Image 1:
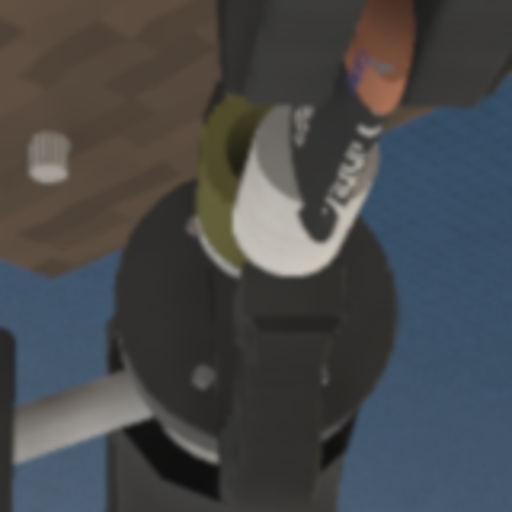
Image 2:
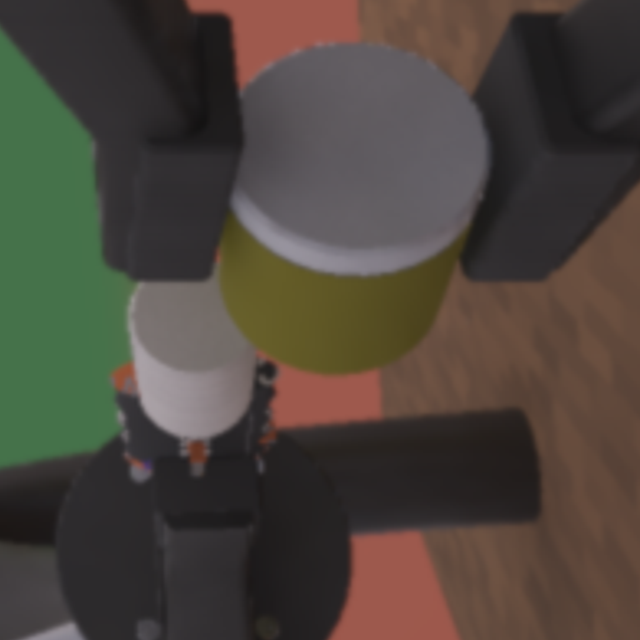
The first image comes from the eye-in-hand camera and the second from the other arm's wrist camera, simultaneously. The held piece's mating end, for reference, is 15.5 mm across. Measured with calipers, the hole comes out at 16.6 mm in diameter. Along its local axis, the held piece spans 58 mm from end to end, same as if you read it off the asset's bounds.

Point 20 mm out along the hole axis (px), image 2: (315, 354)
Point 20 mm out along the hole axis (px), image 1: (290, 84)
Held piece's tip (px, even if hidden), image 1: (286, 226)
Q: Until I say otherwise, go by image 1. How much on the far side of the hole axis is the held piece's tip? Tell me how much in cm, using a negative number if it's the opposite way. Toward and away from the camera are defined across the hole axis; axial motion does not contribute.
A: -1.50
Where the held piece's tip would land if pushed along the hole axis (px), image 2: (193, 289)
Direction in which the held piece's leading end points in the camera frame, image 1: [0.00, 0.51, 0.86]
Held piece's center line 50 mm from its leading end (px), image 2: (195, 440)
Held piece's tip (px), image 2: (194, 314)
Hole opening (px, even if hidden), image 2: (329, 277)
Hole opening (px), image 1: (279, 150)
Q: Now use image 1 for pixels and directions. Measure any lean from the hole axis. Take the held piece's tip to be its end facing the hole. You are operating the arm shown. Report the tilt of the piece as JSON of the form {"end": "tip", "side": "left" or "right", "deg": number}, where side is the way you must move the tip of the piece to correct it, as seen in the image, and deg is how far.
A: {"end": "tip", "side": "right", "deg": 4}
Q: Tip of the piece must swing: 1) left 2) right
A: 2
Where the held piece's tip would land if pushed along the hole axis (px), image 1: (283, 242)
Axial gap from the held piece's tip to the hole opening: 0.60 cm
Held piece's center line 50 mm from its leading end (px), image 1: (361, 38)
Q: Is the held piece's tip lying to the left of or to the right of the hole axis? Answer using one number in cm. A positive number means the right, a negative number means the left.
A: 0.29
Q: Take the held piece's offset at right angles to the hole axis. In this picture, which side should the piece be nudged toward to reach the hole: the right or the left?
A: It should be nudged toward the left.
